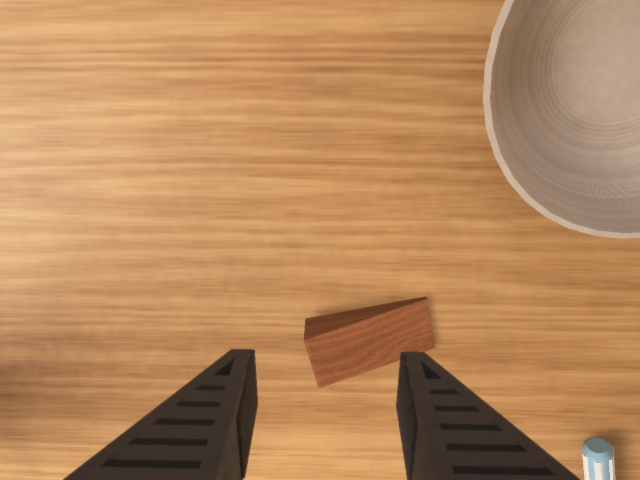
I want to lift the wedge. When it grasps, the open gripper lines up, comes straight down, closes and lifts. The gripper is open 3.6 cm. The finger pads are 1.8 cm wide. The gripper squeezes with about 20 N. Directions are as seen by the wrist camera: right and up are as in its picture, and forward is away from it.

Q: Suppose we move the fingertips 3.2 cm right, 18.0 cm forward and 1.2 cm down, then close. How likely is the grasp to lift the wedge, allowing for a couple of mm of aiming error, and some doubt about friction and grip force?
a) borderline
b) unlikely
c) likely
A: b

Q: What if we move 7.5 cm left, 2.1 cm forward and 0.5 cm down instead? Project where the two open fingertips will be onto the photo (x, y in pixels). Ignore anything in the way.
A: [12, 374] and [133, 376]

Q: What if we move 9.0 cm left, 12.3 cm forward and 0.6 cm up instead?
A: [102, 298] and [175, 299]

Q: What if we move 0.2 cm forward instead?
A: [259, 375] and [399, 377]
